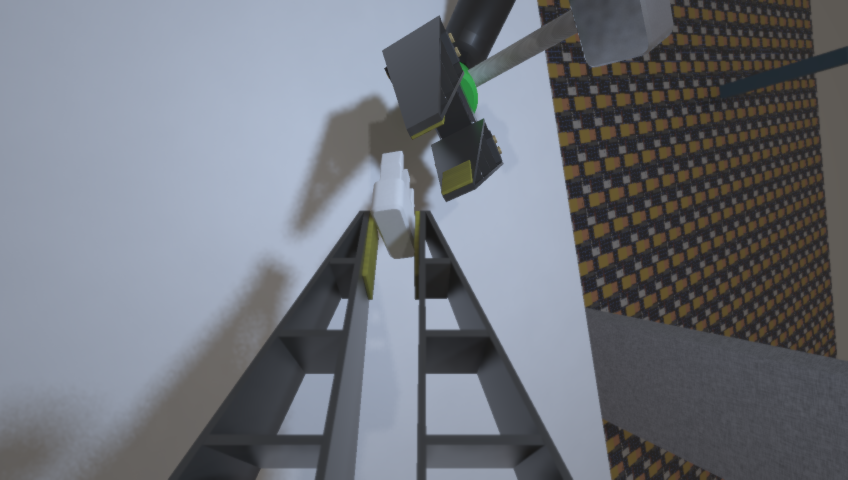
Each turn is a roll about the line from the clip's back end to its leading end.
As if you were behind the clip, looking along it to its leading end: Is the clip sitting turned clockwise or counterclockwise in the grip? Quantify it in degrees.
Counterclockwise, 11°
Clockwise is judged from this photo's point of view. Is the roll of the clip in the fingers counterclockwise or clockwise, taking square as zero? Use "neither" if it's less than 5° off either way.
Counterclockwise
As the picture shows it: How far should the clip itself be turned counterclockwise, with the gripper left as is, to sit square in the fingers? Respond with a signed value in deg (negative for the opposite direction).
-11
